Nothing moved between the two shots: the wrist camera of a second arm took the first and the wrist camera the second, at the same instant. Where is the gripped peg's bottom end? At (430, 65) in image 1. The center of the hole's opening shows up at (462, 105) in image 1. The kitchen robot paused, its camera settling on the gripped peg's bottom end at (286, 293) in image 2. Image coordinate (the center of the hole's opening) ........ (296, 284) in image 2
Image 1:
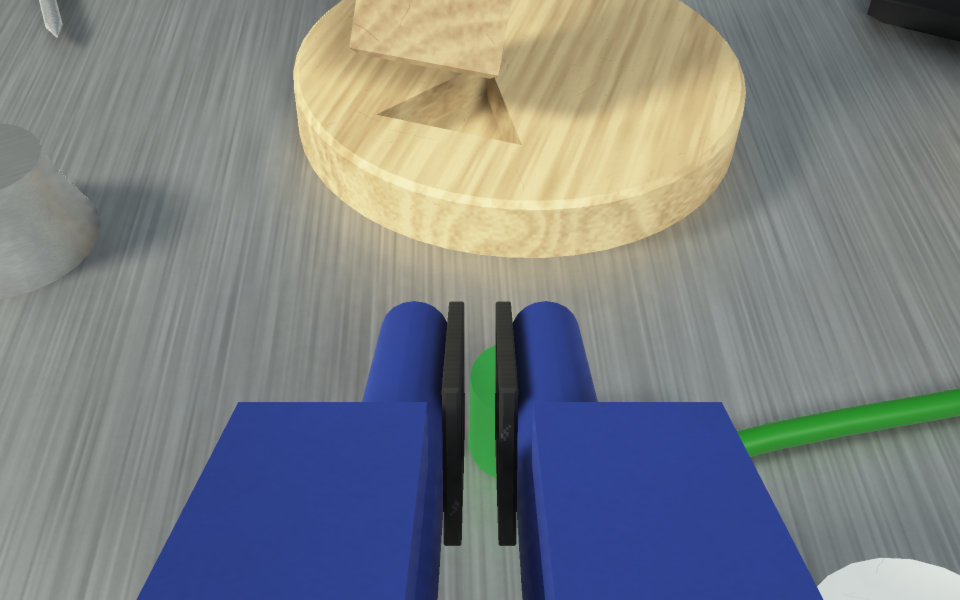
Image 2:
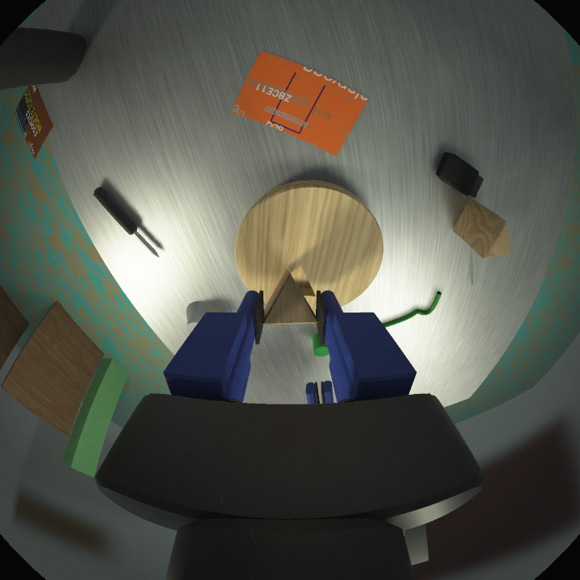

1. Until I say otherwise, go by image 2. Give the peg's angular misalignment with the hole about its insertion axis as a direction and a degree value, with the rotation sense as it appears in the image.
anticlockwise 7 deg
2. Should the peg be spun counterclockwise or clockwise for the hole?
Clockwise
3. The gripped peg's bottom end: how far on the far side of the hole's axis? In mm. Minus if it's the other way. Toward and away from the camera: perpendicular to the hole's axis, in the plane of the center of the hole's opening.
1
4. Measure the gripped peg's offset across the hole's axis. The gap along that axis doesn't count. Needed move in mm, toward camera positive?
1 mm
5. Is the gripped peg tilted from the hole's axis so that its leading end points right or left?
left
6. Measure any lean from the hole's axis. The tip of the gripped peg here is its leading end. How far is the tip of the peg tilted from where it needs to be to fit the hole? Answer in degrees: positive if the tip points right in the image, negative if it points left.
-3°
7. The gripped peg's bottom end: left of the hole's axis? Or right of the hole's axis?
left
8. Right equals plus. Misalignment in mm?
-8 mm
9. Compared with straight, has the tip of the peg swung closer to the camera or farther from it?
farther
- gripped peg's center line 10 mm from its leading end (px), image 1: (436, 26)
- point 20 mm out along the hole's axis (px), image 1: (462, 40)
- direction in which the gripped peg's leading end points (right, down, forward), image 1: [-0.17, 0.95, 0.26]
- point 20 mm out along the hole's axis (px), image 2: (296, 299)
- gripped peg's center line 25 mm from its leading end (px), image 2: (288, 299)
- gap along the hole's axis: 12 mm
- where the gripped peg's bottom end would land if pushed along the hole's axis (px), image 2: (287, 285)
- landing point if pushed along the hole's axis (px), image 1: (431, 103)
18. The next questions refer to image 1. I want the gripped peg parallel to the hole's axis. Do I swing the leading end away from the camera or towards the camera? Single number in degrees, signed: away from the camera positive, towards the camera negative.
29
